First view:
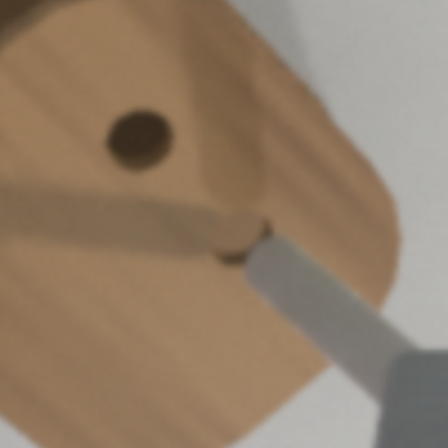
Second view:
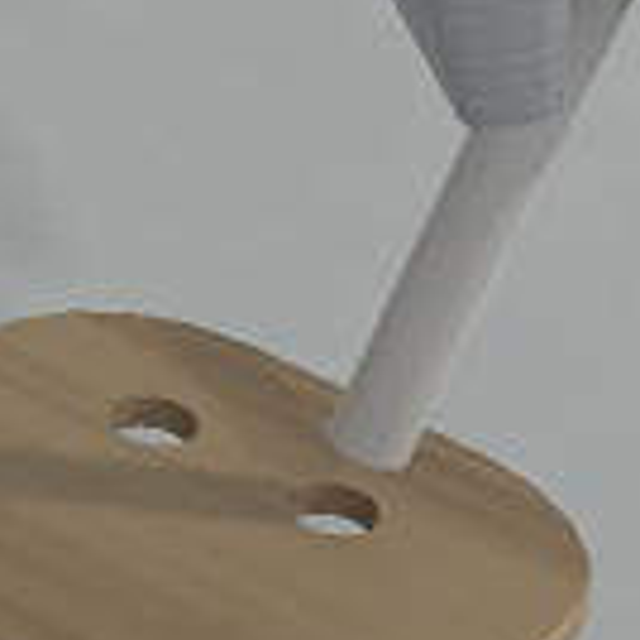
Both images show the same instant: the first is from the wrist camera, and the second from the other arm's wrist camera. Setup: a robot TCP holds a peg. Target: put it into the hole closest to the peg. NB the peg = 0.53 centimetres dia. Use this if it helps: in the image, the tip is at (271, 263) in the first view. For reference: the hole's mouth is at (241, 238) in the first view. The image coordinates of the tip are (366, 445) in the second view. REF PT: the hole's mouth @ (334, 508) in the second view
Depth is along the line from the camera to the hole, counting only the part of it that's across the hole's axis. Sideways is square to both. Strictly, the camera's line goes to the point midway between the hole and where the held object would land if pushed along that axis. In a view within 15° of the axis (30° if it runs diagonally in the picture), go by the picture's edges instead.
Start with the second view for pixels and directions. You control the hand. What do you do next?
Swing the peg's rear end 13.4 deg left and 5.9 deg towards the camera, pivoting on its tip. Shift the peg 1.2 mm left and 0.5 mm towards the camera. Then slide it straight in.
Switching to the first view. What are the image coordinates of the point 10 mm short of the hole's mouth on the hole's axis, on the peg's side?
(276, 301)
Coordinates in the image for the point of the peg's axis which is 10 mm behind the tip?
(340, 324)
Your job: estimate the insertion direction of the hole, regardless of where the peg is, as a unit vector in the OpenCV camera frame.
[-0.18, -0.37, 0.91]
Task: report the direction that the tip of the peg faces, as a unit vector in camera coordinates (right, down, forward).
[-0.42, -0.33, 0.84]
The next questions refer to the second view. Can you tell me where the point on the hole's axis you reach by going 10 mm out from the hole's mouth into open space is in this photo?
(361, 369)
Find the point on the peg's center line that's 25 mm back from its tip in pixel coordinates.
(538, 88)
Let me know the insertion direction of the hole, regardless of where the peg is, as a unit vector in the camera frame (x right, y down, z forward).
[-0.08, 0.80, 0.60]
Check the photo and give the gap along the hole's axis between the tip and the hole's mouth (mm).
4.5 mm
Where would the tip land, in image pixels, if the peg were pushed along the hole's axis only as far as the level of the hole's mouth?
(354, 507)
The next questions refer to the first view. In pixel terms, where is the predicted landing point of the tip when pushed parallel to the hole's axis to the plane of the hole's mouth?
(255, 236)
